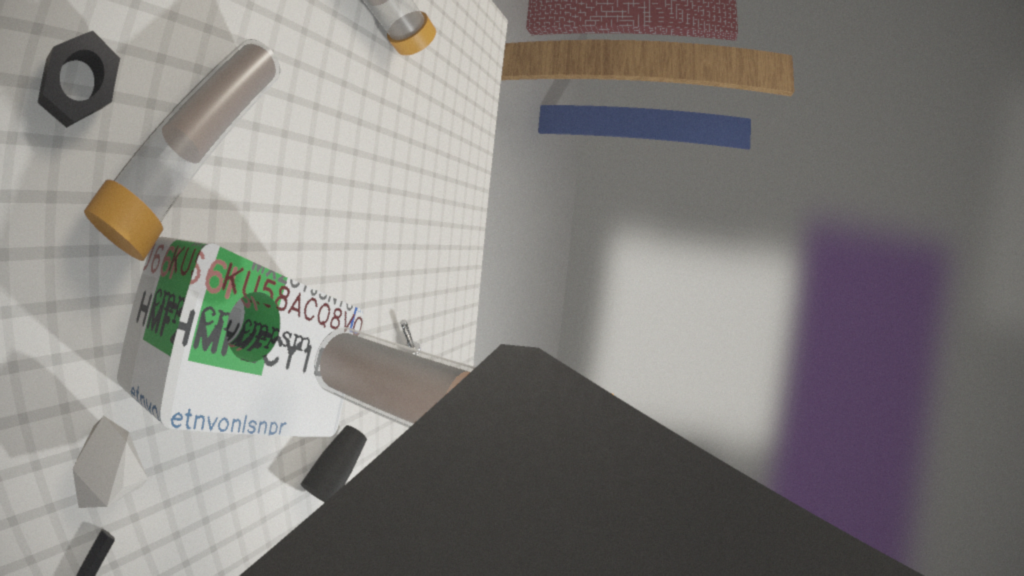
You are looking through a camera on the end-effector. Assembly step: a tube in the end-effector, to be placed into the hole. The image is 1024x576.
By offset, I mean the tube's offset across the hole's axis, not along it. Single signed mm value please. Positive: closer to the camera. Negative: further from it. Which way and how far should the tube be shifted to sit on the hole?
17.1
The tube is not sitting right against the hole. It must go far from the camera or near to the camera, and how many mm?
Near to the camera, by 17.1 mm.
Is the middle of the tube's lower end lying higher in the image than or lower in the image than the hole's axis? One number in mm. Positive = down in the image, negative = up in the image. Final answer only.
1.8
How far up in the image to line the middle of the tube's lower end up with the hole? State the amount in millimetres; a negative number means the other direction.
1.8
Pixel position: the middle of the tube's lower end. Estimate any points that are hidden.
(337, 359)
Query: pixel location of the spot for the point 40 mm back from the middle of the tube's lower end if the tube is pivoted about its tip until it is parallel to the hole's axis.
(438, 388)
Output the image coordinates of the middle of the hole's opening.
(254, 327)
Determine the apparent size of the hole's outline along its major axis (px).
71 px
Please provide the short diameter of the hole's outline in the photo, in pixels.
53 px
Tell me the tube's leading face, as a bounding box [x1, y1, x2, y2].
[314, 330, 358, 388]
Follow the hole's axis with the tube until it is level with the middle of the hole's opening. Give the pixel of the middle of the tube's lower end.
(286, 343)
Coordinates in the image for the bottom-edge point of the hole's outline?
(245, 361)
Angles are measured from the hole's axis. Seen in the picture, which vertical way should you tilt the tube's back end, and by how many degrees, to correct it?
Up, 4°
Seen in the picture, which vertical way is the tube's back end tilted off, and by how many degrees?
Down, 4°
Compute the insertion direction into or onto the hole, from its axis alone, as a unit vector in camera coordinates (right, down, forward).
[-0.93, -0.13, 0.33]
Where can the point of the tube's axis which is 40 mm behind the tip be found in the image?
(432, 395)
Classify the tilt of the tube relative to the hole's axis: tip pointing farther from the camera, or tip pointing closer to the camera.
farther
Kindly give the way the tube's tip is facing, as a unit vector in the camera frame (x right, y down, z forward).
[-0.90, -0.16, 0.41]
